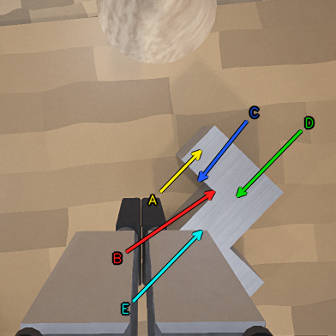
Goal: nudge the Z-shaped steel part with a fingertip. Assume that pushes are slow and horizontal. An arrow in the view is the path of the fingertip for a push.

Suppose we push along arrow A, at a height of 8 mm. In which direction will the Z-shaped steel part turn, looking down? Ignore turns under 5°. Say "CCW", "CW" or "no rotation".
CW
